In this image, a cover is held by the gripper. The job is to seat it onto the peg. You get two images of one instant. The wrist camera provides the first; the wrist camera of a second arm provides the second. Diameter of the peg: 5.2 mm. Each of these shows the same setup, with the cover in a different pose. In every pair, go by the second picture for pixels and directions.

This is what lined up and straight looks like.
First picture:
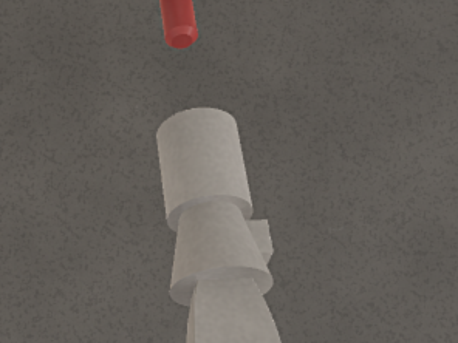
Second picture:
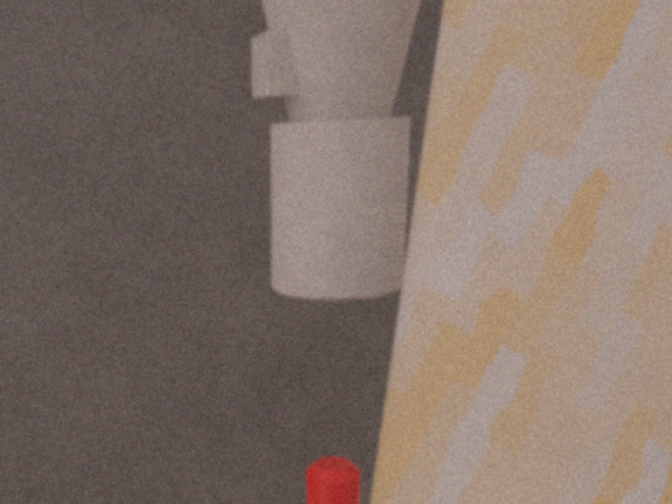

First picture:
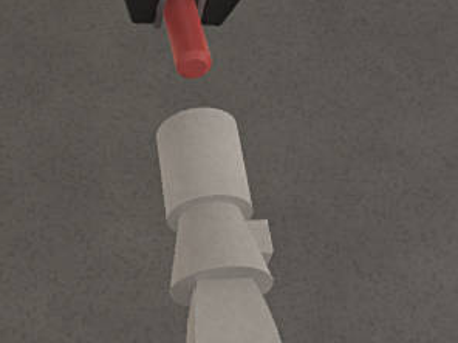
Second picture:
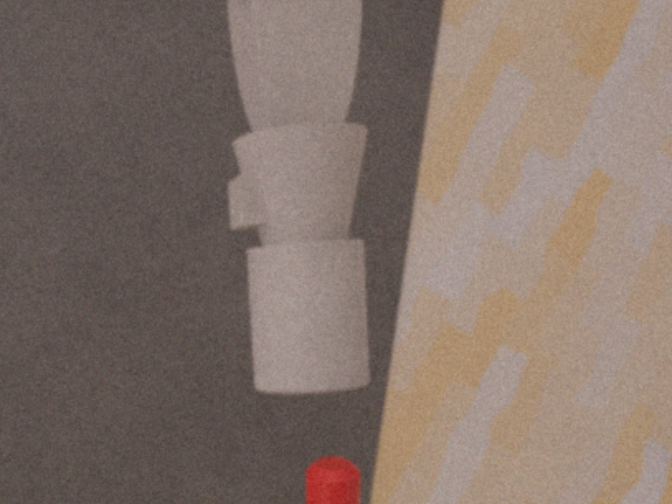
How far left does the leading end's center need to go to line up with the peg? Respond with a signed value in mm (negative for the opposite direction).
-2.3
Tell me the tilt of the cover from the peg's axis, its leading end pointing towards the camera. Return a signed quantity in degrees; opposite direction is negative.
11
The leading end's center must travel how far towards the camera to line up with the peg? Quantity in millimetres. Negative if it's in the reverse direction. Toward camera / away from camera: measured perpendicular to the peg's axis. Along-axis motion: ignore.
6.5
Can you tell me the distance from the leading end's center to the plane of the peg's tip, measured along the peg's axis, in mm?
5.7 mm

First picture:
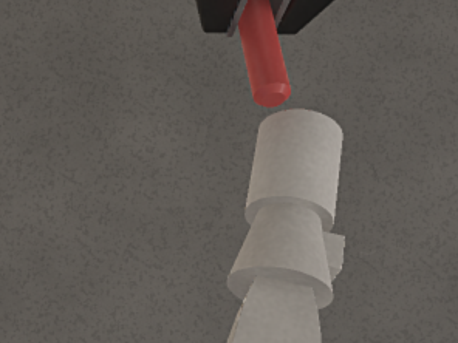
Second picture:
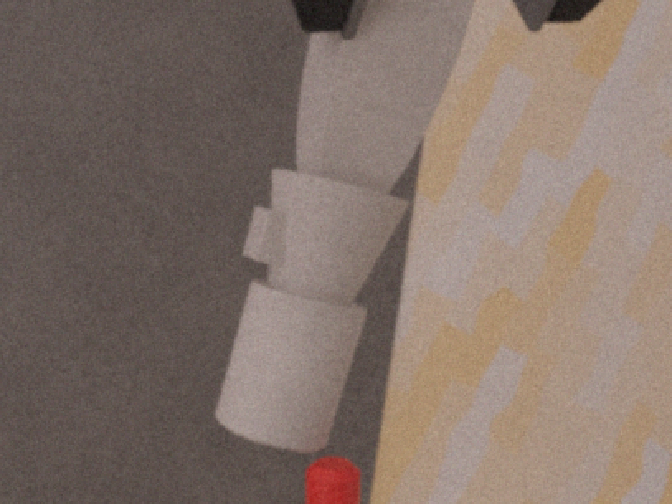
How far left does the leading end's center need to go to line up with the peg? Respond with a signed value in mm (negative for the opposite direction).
-6.3
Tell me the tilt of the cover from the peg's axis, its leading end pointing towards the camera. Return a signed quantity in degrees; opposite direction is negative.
7
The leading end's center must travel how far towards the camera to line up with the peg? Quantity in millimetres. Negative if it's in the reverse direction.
3.9
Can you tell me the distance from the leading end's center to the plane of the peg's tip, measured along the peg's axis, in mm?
1.8 mm
